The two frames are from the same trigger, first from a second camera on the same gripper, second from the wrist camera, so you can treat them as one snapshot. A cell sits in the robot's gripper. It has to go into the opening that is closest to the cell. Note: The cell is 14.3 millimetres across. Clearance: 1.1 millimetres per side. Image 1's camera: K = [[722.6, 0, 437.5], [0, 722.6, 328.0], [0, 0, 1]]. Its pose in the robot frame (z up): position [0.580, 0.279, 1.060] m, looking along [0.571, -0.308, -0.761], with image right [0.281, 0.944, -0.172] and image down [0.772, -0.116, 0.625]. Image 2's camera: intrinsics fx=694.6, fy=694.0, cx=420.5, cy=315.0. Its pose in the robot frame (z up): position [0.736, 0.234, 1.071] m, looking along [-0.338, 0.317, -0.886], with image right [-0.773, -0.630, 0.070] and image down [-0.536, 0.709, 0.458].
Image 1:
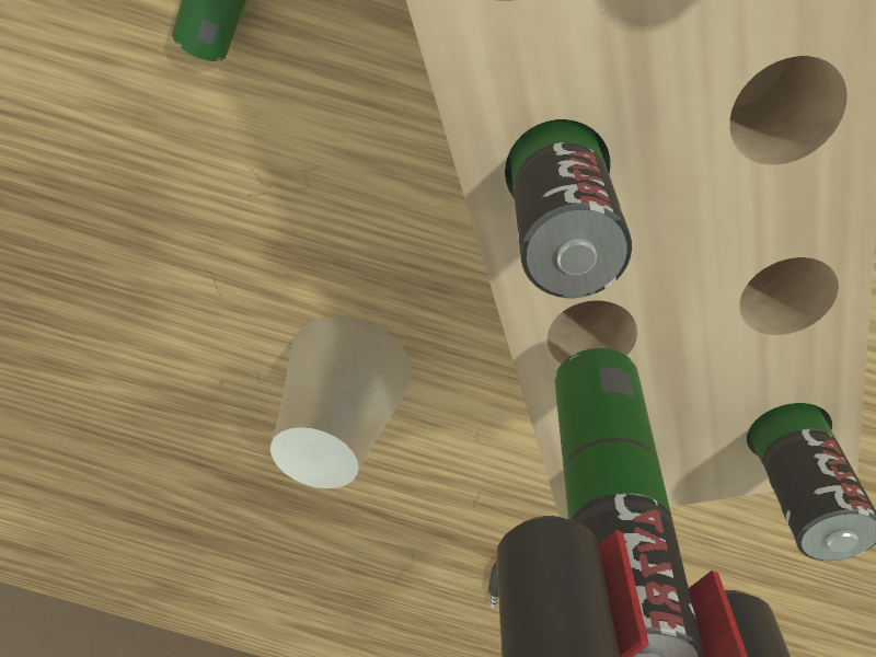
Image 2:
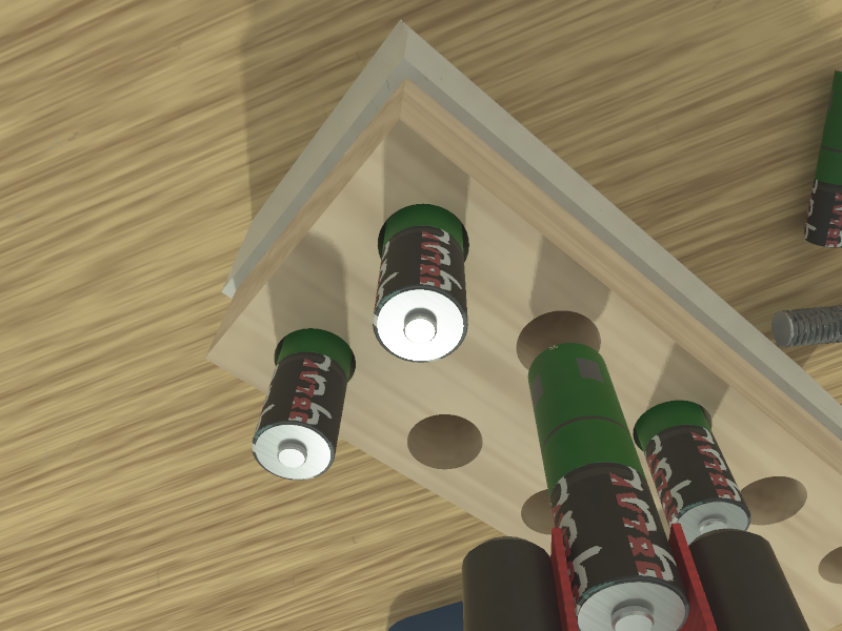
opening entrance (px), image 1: [592, 337]
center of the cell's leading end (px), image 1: [595, 377]
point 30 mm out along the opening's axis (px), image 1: [618, 458]
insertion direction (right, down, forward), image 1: [0.04, -0.60, 0.80]
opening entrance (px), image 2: [558, 345]
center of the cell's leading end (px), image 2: [566, 374]
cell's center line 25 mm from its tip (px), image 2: [592, 470]
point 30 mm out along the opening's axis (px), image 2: [585, 455]
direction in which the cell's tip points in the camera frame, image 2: [0.02, -0.52, 0.85]
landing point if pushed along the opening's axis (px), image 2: [558, 341]
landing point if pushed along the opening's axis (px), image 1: [588, 341]
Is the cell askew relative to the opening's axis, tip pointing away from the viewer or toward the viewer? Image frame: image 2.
away
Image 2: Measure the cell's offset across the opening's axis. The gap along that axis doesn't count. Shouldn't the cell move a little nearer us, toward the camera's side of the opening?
No
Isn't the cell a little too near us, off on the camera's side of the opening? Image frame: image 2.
Yes
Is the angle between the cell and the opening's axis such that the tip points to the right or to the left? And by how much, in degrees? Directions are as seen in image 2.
0.6 deg left
